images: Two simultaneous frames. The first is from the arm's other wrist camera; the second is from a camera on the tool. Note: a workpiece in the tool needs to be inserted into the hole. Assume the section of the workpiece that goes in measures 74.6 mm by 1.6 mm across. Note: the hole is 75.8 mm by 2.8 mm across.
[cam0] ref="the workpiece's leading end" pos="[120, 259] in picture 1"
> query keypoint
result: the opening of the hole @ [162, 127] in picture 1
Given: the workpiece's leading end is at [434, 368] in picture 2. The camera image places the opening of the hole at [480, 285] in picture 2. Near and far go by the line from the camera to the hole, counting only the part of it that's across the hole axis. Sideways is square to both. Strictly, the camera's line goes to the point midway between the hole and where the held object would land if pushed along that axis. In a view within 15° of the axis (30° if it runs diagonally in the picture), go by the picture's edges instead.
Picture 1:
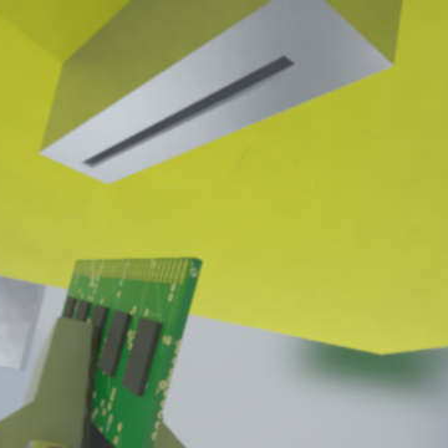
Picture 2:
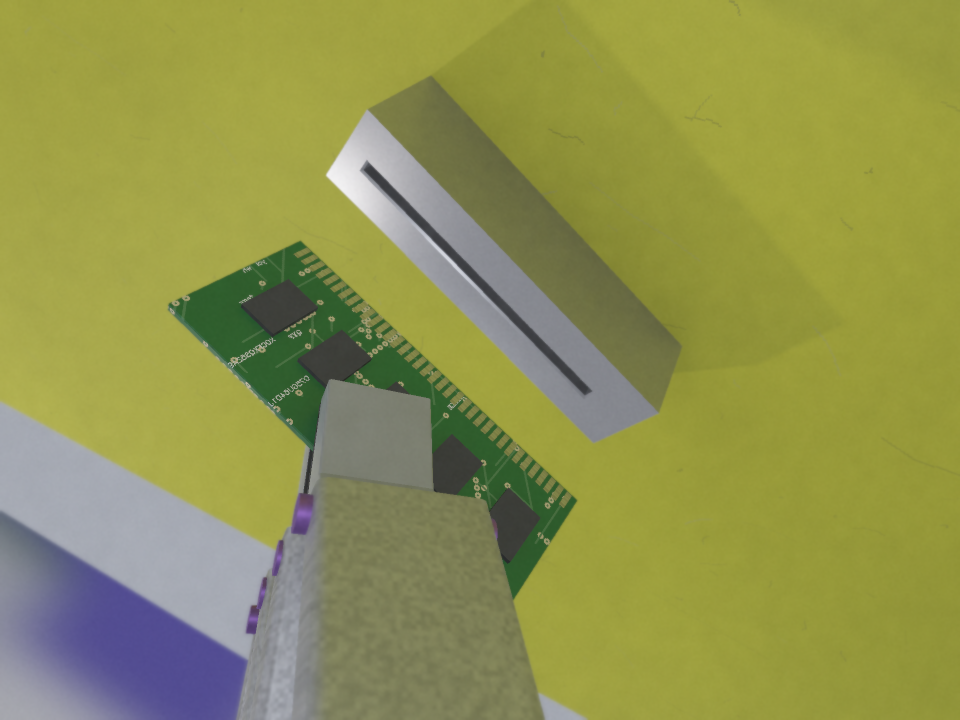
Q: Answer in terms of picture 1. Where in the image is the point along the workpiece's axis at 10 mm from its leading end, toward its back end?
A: [106, 306]
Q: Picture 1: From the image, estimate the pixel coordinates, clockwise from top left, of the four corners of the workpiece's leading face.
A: [77, 259], [188, 256], [198, 259], [83, 261]
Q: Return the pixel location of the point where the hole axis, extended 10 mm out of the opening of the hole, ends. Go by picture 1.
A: [153, 168]
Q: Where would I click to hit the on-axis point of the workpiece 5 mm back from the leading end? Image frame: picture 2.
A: [419, 381]
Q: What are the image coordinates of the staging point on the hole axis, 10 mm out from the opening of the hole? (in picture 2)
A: [461, 307]
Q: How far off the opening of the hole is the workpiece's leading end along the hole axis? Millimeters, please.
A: 33 mm
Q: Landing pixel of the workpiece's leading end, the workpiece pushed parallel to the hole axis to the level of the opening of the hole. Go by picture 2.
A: [502, 285]
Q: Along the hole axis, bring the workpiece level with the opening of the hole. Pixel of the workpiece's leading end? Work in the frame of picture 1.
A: [152, 112]
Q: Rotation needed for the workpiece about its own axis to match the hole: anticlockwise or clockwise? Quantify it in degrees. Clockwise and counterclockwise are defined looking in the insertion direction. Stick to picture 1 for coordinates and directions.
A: clockwise, 11°
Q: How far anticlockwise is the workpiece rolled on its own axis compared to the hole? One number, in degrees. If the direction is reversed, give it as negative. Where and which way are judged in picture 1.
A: +11
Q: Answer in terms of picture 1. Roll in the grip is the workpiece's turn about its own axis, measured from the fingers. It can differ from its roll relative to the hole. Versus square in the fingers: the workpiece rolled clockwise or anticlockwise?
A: clockwise
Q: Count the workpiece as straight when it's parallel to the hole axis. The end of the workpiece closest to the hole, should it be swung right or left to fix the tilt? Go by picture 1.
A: It should be swung left.
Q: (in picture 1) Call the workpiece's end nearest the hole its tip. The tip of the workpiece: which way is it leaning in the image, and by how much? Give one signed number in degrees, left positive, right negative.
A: -3°
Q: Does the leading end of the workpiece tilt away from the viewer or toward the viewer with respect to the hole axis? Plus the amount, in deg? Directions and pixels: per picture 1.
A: toward, 7°
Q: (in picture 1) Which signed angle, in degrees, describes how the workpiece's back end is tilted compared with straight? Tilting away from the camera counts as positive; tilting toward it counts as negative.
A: +7°
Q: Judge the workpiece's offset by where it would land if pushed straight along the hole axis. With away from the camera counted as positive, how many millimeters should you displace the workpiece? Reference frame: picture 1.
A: 5 mm
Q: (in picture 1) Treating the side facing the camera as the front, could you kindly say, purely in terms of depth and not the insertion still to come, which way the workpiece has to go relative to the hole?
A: Toward the back
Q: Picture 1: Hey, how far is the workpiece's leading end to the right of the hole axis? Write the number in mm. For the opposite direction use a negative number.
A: -3
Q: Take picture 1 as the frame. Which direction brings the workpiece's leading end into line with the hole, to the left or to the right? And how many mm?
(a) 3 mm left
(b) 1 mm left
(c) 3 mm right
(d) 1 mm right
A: c
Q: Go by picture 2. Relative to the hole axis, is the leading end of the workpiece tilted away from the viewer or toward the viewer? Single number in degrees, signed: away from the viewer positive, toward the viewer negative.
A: 0
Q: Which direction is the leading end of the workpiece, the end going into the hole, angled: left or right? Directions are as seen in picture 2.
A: right
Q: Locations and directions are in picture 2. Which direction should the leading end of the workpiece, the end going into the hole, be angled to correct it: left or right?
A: left
